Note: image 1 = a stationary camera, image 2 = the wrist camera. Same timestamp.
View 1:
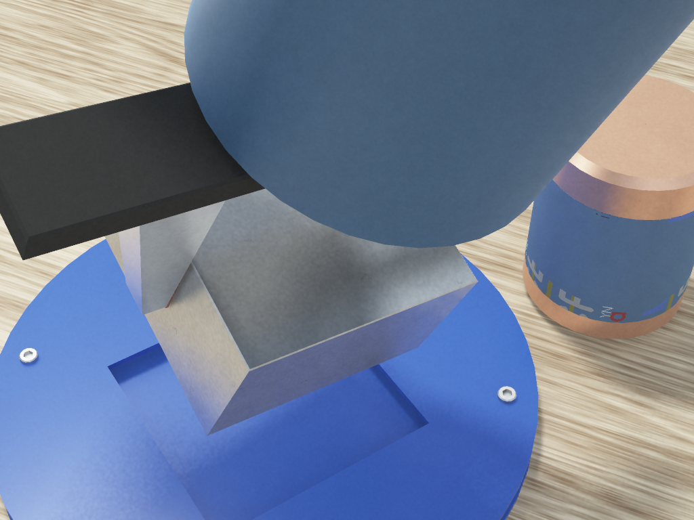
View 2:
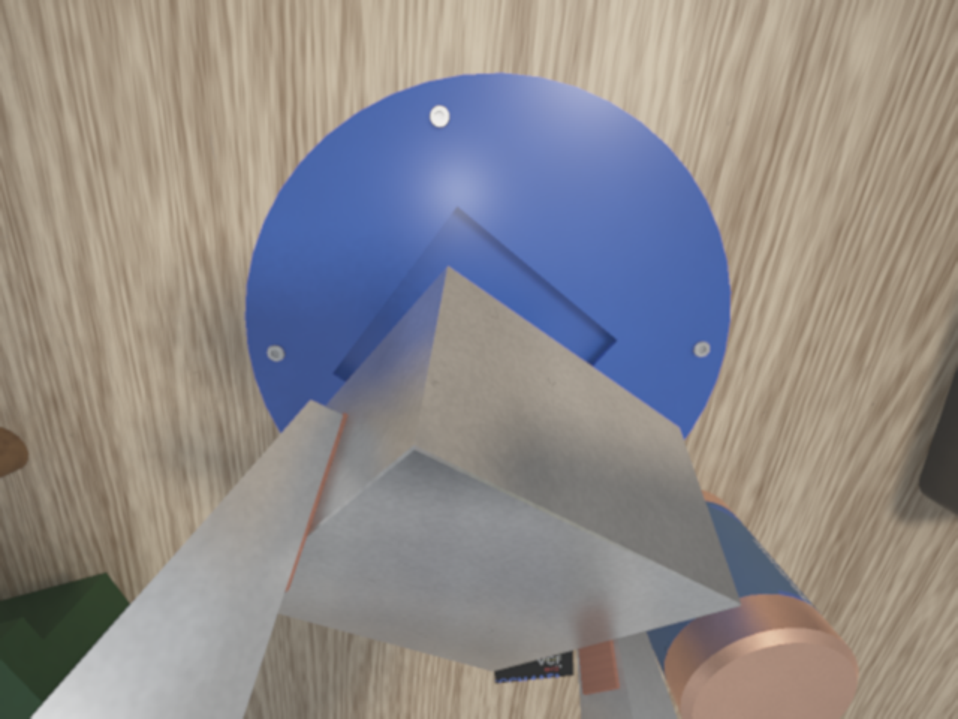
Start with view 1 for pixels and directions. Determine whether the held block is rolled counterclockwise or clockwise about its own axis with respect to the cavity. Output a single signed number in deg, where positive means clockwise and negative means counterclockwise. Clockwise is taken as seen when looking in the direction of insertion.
0

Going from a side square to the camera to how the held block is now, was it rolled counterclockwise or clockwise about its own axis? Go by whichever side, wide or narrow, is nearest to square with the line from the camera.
Clockwise

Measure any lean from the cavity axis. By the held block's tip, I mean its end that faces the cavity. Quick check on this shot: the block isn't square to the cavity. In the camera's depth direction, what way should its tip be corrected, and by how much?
Toward the camera, 15°

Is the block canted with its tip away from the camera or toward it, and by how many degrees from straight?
Tip away from the camera, 15°

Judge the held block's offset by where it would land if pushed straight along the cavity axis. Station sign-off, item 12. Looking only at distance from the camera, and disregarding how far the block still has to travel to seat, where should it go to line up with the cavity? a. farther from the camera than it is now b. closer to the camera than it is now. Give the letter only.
a

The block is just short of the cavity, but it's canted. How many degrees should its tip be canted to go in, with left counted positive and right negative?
-18°

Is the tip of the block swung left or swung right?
It's swung left.
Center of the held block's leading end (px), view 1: [259, 283]
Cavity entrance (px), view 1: [264, 394]
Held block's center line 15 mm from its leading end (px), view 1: [279, 248]
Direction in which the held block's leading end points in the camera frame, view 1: [-0.34, 0.50, 0.80]
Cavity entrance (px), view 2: [475, 356]
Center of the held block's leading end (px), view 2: [478, 432]
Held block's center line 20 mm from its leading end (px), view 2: [472, 529]
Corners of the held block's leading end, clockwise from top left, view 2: [448, 264], [679, 426], [495, 526], [296, 438]
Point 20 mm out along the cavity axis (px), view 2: [478, 385]
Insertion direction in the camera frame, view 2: [-0.04, -0.35, 0.94]
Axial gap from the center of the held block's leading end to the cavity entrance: 40.8 mm
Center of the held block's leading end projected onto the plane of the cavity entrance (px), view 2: [472, 360]
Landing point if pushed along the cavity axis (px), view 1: [267, 397]
